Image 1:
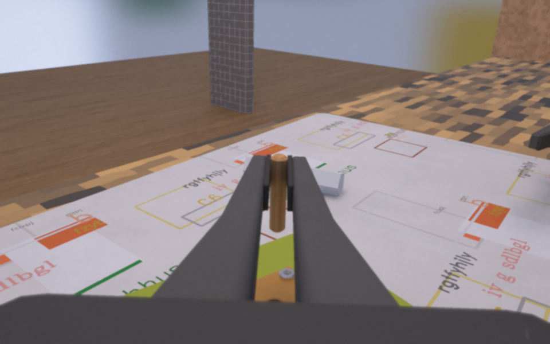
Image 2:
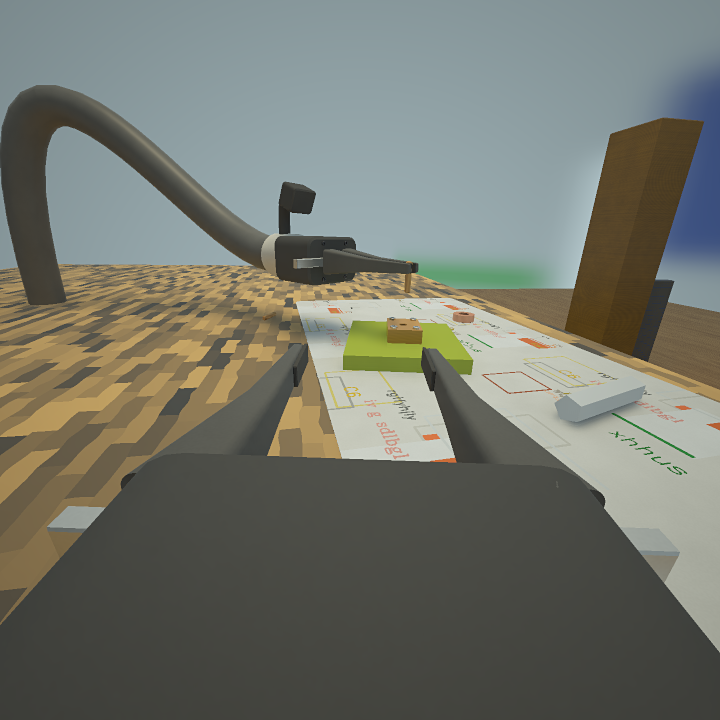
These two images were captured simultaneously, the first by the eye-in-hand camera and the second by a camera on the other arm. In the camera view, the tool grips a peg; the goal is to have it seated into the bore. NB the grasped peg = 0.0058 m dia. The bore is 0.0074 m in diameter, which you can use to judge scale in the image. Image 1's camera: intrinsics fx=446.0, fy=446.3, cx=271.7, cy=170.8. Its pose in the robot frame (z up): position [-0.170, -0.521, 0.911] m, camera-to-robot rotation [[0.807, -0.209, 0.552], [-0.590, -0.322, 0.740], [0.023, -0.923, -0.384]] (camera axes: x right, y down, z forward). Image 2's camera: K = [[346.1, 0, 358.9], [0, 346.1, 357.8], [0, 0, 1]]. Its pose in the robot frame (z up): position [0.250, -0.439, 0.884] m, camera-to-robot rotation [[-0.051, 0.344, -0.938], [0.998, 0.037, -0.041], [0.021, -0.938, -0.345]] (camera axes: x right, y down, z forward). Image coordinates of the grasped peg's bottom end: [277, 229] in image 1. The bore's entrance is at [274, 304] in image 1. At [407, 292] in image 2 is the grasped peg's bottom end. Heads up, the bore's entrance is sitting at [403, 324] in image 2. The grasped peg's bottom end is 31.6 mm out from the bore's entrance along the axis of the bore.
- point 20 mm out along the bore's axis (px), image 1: [275, 260]
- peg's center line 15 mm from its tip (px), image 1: [278, 192]
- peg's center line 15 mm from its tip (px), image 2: [408, 276]
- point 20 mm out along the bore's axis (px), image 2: [404, 304]
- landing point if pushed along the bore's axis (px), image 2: [404, 324]
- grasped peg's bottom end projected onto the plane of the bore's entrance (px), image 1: [274, 300]
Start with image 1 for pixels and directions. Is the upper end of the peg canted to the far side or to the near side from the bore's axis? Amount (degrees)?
0 deg
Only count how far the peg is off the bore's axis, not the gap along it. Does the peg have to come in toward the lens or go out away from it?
in
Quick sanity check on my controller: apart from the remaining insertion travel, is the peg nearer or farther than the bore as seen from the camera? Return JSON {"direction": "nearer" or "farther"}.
{"direction": "farther"}
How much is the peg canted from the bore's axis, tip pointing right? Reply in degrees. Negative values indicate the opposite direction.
0
